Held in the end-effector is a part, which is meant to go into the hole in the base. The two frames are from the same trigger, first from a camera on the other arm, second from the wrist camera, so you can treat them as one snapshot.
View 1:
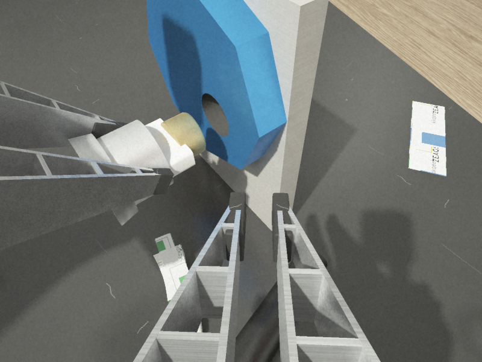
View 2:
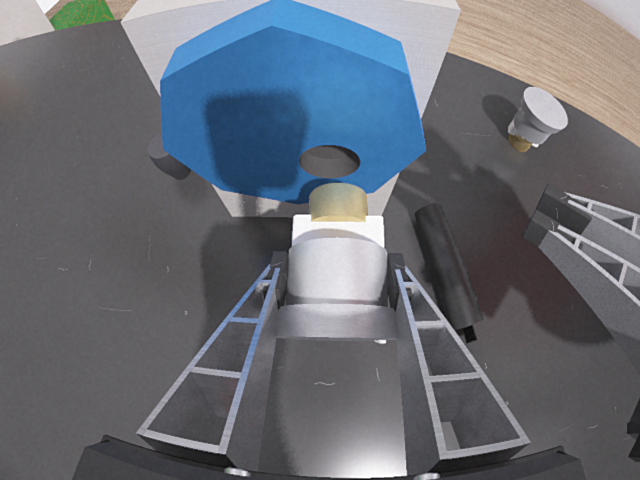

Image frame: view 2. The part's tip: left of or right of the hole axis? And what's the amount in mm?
4.2 mm right
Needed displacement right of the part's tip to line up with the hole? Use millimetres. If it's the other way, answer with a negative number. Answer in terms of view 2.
-4.2
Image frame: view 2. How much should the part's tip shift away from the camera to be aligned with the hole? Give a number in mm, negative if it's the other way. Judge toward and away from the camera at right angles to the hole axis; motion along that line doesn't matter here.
0.1
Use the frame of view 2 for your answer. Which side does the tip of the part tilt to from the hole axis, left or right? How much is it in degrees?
0 degrees
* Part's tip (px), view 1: (194, 131)
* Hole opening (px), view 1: (214, 115)
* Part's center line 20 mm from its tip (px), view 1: (164, 147)
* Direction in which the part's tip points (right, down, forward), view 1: [0.79, -0.49, 0.35]
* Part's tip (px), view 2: (338, 196)
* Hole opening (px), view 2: (329, 162)
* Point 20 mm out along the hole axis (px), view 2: (328, 200)
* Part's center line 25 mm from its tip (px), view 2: (337, 249)
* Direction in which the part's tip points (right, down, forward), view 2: [0.03, -0.94, 0.33]
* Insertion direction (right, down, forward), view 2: [0.03, -0.94, 0.33]
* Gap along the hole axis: 17.9 mm
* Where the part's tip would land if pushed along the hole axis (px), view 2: (338, 162)
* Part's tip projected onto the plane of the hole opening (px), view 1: (218, 118)
